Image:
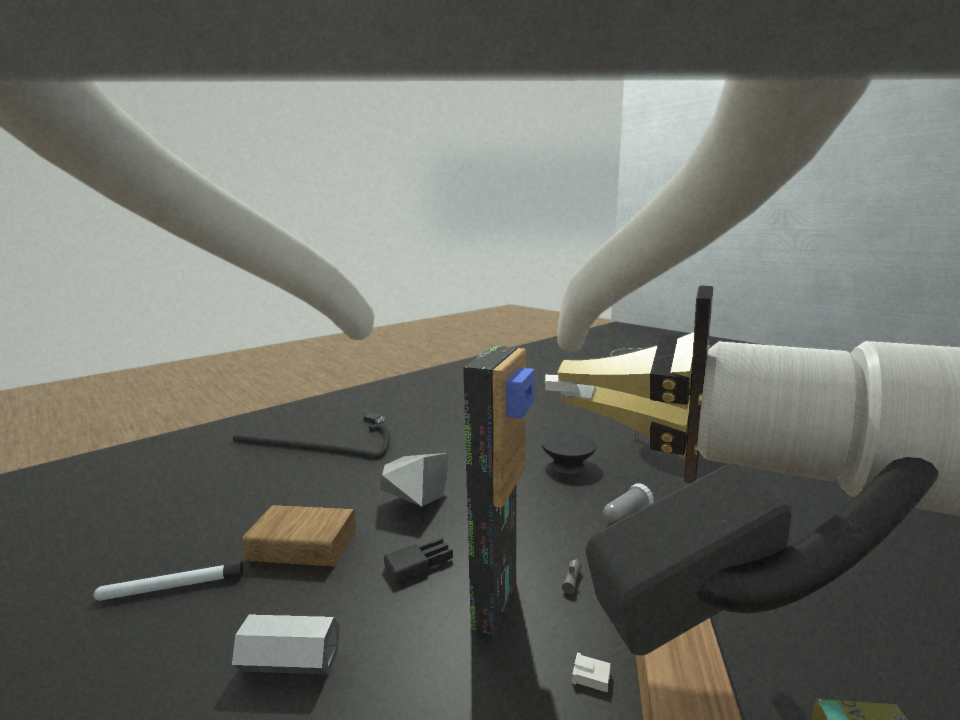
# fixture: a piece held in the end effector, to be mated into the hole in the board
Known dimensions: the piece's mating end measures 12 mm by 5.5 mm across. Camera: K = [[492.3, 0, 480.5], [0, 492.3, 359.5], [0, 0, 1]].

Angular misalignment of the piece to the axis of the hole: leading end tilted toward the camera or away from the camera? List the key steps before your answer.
If it were straight, the piece would be seen about 78° from end-on
It's seen about 90° from end-on
Its back end leans 90 - 78 = 12° away from the camera, so its leading end points toward the camera
Answer: Toward

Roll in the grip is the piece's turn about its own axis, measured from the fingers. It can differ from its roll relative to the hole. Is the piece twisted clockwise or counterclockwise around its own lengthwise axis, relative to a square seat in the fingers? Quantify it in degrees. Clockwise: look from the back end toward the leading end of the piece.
Clockwise, 24°

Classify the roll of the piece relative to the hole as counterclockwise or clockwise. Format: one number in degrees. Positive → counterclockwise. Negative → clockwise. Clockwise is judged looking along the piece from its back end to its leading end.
-1

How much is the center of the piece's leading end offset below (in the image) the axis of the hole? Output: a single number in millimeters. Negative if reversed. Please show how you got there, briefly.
Leading end at (545, 382), hole at (528, 393)
Gap along the axis ≈ 2.2 mm
Pushed straight in, it lands at (541, 382)
Its miss has a component of 12.1 px up in the image
Scale that way ≈ 1.87 px/mm
Offset = 12.1 / 1.87 = 6.5 mm
Answer: -6.5

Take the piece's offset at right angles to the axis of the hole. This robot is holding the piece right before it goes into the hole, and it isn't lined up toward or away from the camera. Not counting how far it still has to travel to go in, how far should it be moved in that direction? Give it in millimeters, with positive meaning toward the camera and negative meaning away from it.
+28.0 mm

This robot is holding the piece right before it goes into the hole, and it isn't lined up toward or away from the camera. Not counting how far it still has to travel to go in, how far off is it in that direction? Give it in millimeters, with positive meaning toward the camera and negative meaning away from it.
-28.0 mm

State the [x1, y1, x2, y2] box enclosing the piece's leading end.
[544, 374, 545, 390]

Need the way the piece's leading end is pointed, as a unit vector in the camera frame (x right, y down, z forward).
[-0.99, -0.03, 0.13]

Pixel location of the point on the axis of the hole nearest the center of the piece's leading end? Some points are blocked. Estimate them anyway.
(532, 393)

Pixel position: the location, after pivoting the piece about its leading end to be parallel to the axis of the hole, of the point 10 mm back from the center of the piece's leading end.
(562, 384)
